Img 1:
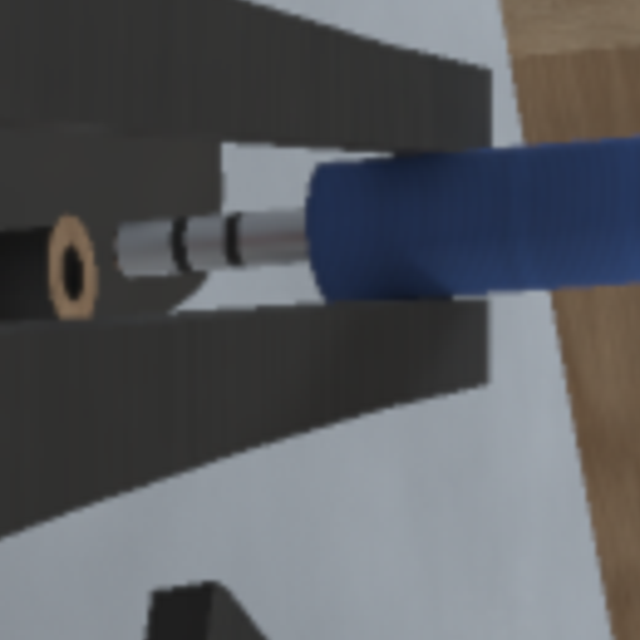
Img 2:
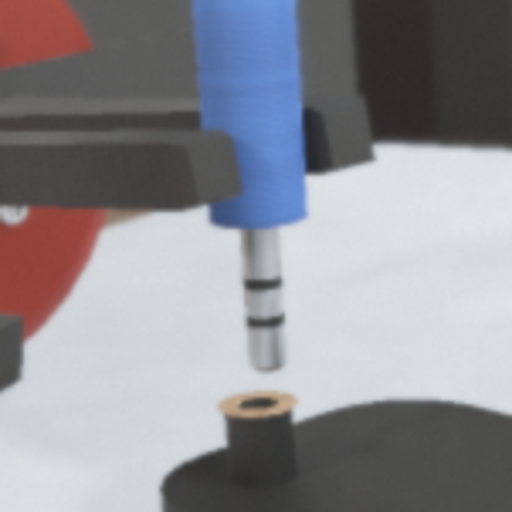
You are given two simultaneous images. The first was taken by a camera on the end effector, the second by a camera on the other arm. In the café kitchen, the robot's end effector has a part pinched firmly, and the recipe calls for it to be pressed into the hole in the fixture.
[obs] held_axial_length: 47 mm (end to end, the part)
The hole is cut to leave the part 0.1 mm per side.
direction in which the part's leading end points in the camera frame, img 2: [0.07, 0.99, 0.15]
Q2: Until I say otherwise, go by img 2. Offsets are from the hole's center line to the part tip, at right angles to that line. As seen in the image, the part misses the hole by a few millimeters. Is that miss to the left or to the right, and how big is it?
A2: To the right, 1 mm
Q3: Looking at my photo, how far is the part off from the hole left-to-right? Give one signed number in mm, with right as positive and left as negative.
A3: +1 mm
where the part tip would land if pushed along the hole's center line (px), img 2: (271, 402)
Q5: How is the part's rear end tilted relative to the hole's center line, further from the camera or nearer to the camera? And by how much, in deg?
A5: nearer, 1°
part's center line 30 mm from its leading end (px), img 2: (246, 42)
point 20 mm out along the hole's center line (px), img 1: (368, 249)
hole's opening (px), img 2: (257, 403)
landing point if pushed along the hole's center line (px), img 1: (72, 254)
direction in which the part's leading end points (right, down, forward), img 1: [-0.99, 0.06, 0.12]
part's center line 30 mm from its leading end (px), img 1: (578, 214)
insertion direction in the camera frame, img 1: [-0.99, 0.06, 0.13]
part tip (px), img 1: (119, 250)
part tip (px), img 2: (268, 367)
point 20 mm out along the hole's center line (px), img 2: (241, 189)
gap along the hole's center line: 3 mm
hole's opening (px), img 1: (72, 273)
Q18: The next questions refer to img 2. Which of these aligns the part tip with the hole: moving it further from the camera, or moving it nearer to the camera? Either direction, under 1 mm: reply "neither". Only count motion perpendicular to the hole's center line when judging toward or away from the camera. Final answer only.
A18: neither
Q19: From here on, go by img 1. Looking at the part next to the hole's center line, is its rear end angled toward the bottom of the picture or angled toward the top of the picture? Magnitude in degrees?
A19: 0°
